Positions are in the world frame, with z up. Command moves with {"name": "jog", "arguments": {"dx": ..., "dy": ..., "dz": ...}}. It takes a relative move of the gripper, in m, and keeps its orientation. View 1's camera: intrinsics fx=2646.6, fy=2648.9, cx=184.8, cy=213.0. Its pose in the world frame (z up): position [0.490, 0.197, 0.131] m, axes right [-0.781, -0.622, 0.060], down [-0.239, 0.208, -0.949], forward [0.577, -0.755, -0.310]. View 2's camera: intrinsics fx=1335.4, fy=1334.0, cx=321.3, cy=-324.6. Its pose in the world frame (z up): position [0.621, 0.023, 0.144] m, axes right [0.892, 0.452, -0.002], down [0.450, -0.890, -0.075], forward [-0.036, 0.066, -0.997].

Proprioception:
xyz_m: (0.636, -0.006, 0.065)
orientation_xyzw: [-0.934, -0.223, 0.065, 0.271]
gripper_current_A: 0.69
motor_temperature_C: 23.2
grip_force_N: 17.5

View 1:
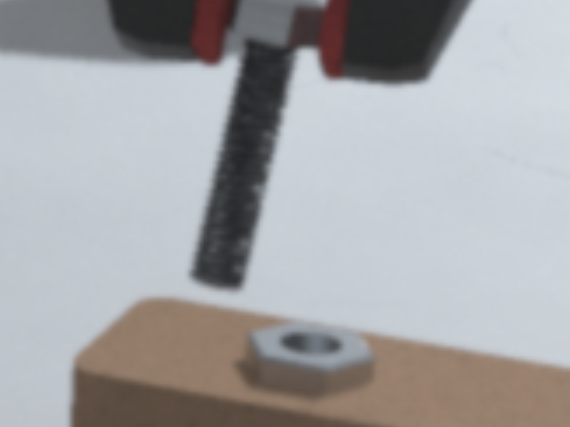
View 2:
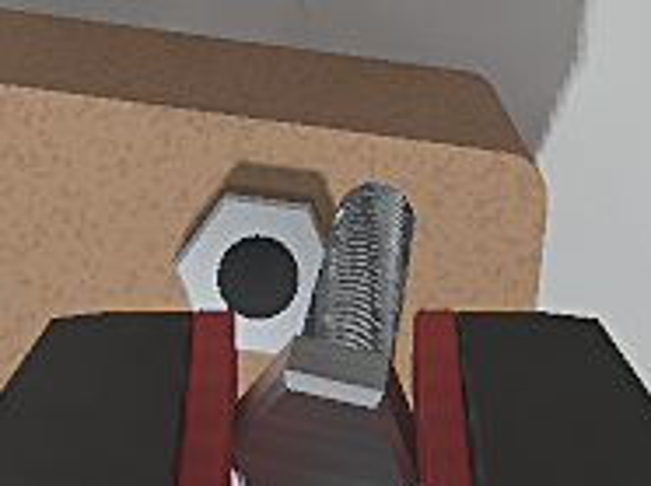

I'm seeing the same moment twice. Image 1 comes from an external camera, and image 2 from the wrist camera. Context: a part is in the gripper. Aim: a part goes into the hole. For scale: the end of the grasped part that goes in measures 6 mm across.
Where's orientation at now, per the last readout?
[-0.934, -0.223, 0.065, 0.271]
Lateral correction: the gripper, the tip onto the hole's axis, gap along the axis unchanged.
{"name": "jog", "arguments": {"dx": -0.005, "dy": -0.011, "dz": 0.000}}
